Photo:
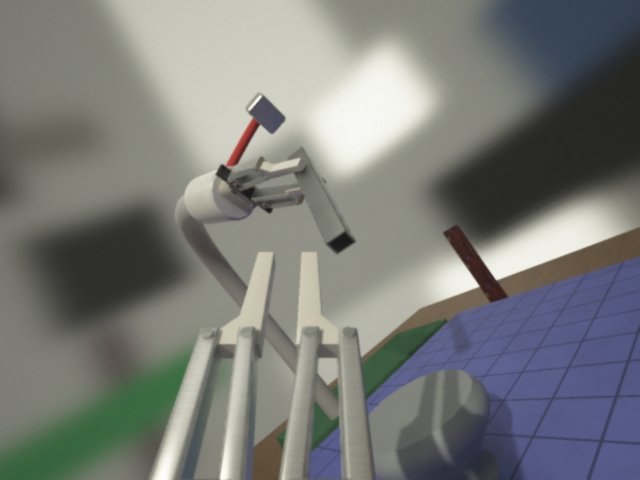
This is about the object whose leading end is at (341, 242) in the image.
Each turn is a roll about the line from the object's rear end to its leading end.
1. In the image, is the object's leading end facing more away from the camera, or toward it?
toward
